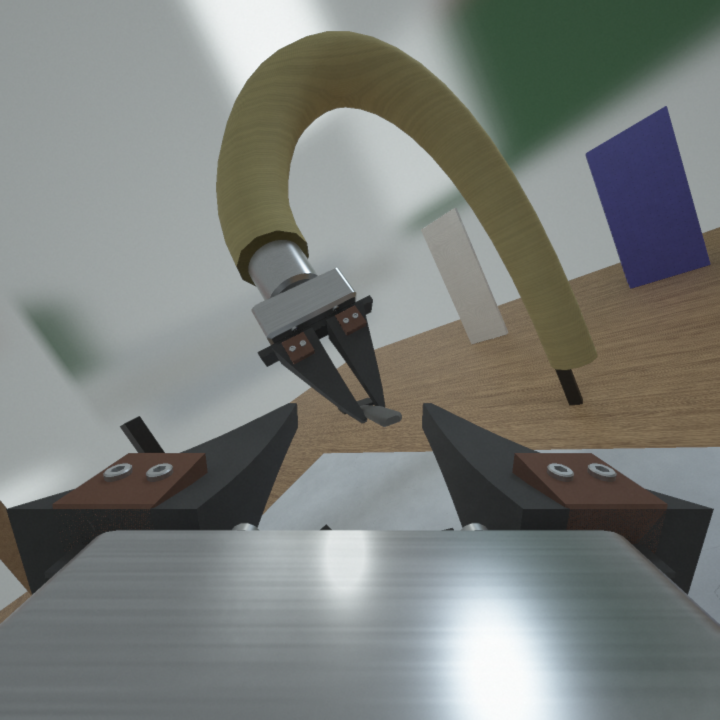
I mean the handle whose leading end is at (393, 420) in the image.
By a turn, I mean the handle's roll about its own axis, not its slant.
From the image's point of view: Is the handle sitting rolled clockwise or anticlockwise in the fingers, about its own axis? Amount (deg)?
Clockwise, 13°

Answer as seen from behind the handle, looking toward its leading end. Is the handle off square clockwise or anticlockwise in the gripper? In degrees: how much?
Anticlockwise, 13°
